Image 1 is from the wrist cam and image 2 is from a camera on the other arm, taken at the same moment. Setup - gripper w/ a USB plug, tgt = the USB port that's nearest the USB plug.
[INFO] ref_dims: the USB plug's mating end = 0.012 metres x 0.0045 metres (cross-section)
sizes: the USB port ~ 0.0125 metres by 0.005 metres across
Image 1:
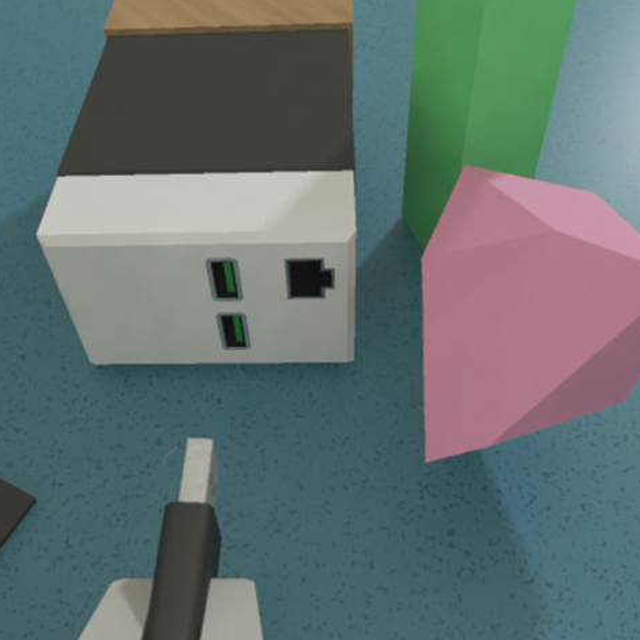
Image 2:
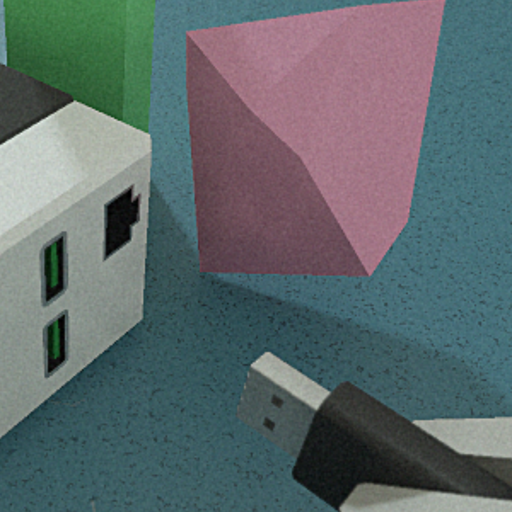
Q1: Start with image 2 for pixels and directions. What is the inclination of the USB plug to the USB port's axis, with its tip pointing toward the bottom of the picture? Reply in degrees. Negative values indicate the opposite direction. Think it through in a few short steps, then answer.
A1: Tip at (250, 383)
20 mm back along its center line: (364, 461)
If it were straight, that would be at (368, 452)
The difference has a component of 10.2 px toward the bottom of the picture
At about 6.97 px/mm, that's 10.2 / 6.97 = 1.5 mm
Its rear end leans asin(1.5 / 20) = 4° that way, so its tip points toward the top of the picture
Final answer: -4

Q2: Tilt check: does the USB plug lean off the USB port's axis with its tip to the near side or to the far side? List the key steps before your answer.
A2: If it were straight, the USB plug would be seen about 72° from end-on
It's seen about 75° from end-on
Its rear end leans 75 - 72 = 3° to the far side, so its tip points to the near side
Final answer: near side

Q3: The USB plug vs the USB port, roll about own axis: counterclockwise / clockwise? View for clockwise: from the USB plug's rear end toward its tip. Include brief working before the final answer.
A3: Across its tip, its midline runs from (242, 391) to (258, 376)
Matched to the USB port, that would run from (241, 391) to (258, 375)
So it's rolled about 2° clockwise
Final answer: clockwise
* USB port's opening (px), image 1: (224, 280)
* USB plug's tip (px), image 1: (203, 452)
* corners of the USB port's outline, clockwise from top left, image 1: (209, 261), (233, 260), (239, 298), (217, 298)
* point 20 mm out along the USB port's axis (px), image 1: (215, 356)
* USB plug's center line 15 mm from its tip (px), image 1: (192, 538)
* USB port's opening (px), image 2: (54, 269)
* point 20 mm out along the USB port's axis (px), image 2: (144, 322)
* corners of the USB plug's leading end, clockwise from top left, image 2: (250, 365), (267, 349), (250, 401), (234, 416)
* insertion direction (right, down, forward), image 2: [-0.75, -0.43, 0.50]
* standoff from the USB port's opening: 40.7 mm
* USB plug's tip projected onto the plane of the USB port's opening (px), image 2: (54, 269)
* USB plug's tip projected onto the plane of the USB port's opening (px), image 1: (224, 280)
